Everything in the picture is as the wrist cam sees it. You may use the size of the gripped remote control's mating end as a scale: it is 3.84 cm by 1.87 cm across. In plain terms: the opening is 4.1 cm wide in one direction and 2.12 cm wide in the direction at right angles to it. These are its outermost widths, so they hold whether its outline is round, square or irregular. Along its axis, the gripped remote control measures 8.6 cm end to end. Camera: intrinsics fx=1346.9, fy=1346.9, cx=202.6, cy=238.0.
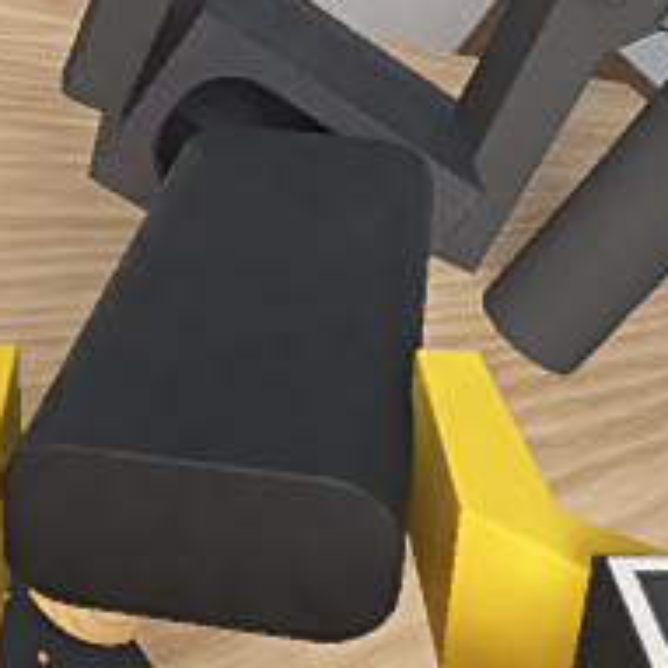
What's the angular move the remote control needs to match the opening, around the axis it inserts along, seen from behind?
33 degrees clockwise
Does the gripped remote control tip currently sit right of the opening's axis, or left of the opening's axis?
right
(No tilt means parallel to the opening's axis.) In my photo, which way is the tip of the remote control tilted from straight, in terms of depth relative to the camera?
Away from the camera
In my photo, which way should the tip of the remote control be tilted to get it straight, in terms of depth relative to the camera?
Toward the camera
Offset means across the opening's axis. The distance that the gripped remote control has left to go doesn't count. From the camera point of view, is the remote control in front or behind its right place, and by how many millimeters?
In front, 0.9 mm
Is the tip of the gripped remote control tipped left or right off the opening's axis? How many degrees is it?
right, 9 deg
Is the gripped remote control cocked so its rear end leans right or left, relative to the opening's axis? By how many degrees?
left, 9 deg
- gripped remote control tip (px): (303, 190)
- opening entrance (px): (286, 186)
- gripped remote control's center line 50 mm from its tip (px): (252, 356)
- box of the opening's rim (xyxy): [159, 82, 412, 282]
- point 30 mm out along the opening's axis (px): (293, 284)
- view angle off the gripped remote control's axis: 24 deg
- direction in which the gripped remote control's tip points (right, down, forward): [0.18, -0.42, 0.89]
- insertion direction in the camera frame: [0.02, -0.47, 0.88]
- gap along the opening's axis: 0.41 cm
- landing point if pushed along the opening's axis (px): (302, 179)
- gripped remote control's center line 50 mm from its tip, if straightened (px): (321, 379)
